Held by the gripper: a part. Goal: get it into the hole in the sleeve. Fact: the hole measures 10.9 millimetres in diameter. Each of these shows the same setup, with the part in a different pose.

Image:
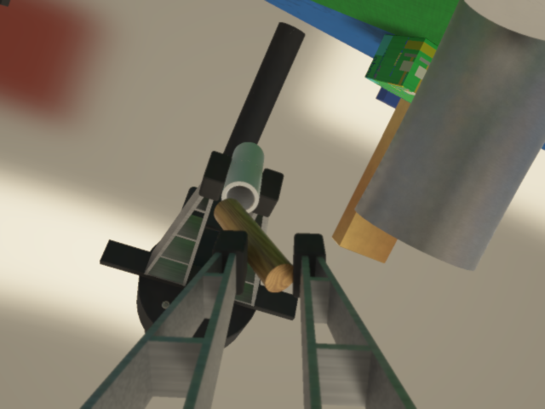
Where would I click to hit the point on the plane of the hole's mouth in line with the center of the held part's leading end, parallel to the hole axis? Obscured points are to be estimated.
[230, 197]
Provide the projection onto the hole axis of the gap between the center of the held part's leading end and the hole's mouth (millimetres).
10 mm

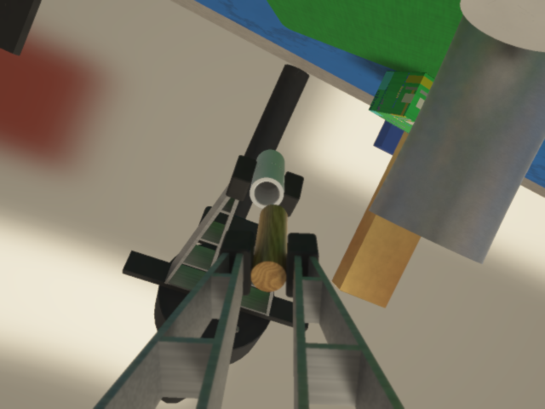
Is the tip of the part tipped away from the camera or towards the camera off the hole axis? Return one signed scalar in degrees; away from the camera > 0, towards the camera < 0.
0
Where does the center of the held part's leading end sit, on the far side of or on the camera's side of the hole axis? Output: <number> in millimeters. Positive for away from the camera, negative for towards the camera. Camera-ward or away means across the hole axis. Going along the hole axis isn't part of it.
-1
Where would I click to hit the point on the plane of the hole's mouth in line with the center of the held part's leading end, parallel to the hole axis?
[275, 193]
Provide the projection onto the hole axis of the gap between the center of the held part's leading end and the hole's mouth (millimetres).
24 mm

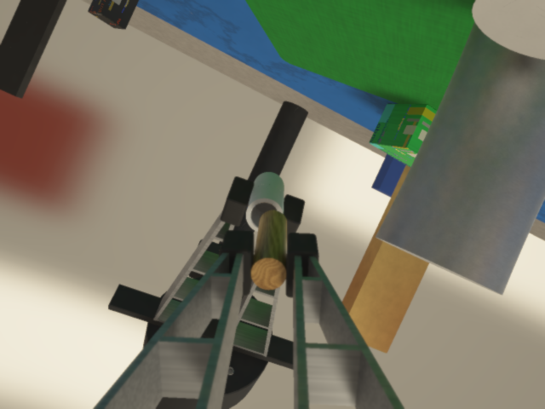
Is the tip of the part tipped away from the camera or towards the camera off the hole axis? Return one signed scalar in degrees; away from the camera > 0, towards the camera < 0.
0
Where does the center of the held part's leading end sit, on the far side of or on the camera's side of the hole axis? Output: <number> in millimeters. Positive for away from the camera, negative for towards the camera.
1
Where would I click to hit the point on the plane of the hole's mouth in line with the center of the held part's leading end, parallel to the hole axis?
[273, 219]
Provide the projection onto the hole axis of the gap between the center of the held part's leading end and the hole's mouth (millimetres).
4 mm

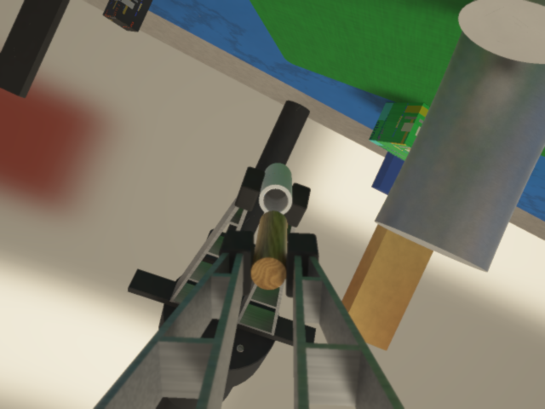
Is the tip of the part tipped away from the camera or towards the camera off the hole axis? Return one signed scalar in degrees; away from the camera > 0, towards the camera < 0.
0
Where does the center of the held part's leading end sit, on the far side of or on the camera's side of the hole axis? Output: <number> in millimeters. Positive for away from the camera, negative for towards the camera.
0
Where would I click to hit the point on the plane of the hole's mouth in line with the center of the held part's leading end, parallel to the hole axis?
[275, 200]
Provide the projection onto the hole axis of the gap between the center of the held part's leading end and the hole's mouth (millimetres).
29 mm

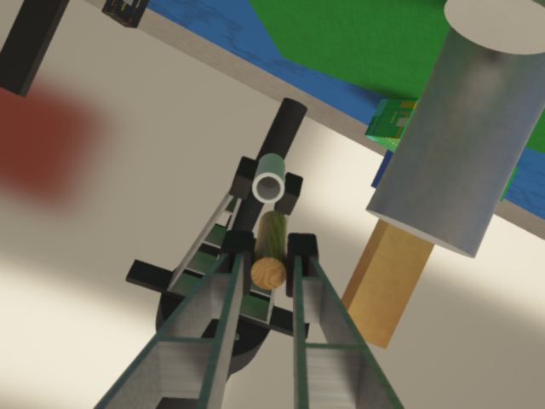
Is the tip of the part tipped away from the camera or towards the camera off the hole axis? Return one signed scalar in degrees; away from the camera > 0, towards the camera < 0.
0
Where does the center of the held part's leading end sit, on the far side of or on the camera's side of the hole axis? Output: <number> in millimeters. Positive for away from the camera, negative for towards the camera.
3
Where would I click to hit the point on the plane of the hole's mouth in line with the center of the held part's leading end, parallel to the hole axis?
[276, 195]
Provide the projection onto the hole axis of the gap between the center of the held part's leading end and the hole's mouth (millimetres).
36 mm

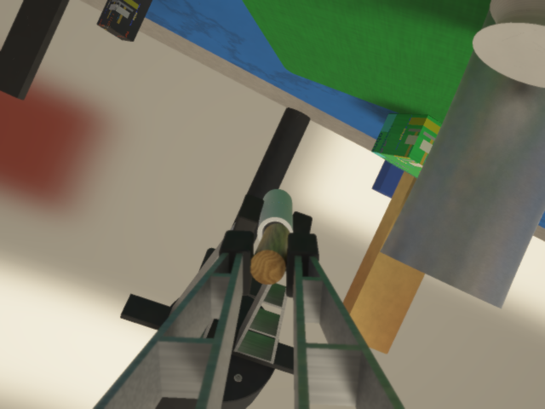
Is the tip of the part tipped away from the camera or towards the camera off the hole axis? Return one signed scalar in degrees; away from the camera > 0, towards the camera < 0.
10
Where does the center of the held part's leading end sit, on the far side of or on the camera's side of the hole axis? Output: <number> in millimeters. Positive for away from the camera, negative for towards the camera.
-4
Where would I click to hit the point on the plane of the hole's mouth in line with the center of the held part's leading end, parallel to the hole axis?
[277, 226]
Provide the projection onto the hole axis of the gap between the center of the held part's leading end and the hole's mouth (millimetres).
12 mm

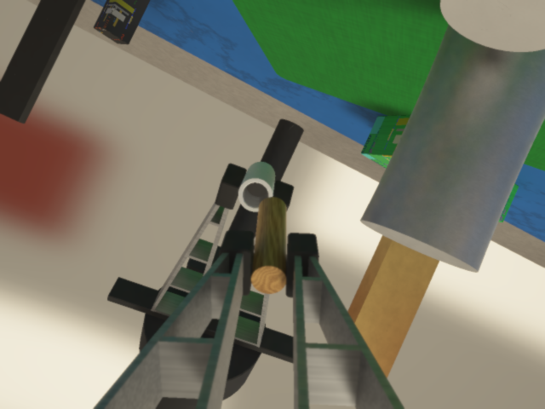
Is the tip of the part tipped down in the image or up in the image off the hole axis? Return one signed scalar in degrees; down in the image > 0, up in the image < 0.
-15
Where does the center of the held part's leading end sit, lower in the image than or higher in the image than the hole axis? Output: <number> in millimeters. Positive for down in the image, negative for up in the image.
0
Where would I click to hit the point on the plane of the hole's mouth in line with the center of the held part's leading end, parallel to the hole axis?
[274, 195]
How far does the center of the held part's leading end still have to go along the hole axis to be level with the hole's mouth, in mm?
Unclear when looking along the axis: probably 11 to 32 mm. A look from the side would help.

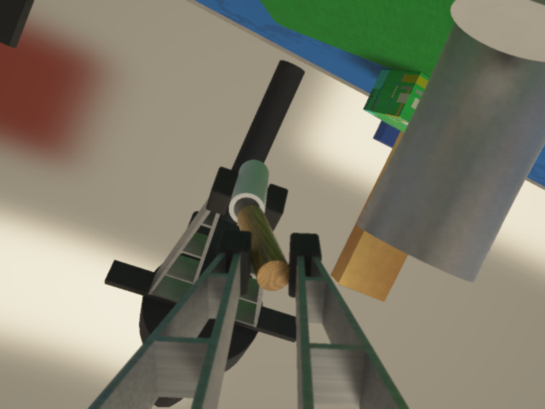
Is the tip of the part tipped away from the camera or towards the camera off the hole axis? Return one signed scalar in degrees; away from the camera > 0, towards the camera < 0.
4
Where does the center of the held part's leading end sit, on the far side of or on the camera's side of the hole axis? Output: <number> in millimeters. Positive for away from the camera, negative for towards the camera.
-3
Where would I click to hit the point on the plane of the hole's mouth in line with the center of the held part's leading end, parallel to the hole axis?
[253, 204]
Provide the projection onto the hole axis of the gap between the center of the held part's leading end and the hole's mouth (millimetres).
12 mm
